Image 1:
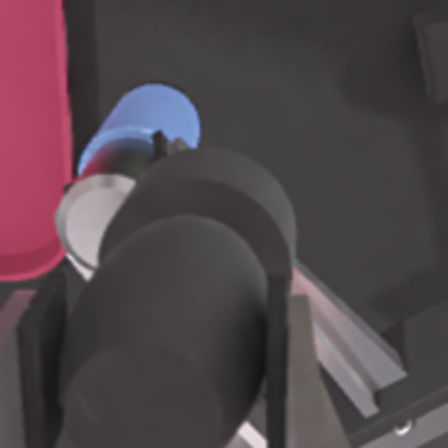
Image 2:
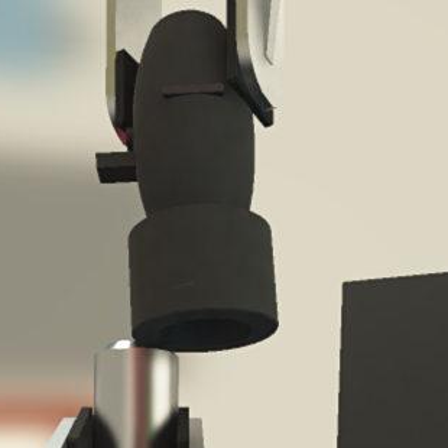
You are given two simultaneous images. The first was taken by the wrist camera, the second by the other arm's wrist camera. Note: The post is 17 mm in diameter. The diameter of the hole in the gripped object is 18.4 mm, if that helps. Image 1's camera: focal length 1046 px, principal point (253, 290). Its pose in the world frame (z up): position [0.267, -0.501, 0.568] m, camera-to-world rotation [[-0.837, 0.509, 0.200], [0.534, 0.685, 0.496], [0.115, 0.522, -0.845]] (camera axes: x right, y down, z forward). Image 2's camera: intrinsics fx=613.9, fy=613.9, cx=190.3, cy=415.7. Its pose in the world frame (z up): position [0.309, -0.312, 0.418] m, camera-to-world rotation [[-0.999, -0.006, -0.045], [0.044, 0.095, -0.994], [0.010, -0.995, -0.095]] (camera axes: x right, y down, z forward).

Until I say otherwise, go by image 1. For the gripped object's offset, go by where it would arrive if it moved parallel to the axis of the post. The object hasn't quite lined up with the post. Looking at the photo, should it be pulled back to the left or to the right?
It should be pulled back to the left.
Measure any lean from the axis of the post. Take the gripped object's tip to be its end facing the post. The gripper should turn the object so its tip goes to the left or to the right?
So the tip goes to the left.
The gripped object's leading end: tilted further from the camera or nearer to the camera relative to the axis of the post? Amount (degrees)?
1° nearer
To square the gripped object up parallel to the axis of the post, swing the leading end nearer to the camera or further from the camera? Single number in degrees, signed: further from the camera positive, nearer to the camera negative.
+1
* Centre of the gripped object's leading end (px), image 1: (208, 232)
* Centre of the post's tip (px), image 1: (108, 229)
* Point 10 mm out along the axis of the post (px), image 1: (98, 248)
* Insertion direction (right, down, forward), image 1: [0.01, -0.35, 0.94]
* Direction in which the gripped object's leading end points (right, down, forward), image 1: [0.07, -0.36, 0.93]
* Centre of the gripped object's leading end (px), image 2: (205, 333)
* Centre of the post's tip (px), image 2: (137, 349)
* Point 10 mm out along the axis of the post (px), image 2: (137, 301)
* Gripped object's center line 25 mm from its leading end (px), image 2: (197, 210)
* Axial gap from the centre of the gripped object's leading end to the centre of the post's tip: 0.9 mm
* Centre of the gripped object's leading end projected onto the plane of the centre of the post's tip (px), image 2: (205, 338)
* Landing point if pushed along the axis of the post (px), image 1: (208, 231)
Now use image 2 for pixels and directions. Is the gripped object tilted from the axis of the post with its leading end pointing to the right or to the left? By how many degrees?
3° right
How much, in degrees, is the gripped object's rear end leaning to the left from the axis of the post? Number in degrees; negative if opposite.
+3
